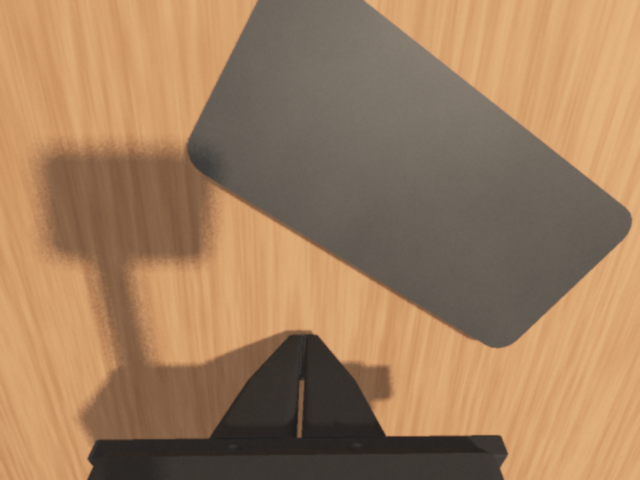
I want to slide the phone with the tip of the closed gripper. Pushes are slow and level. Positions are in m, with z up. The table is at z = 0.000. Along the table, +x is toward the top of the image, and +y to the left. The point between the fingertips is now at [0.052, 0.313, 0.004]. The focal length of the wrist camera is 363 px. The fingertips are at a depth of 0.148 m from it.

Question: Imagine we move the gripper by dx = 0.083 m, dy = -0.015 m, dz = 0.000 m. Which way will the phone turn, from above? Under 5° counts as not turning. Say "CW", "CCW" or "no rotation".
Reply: CW
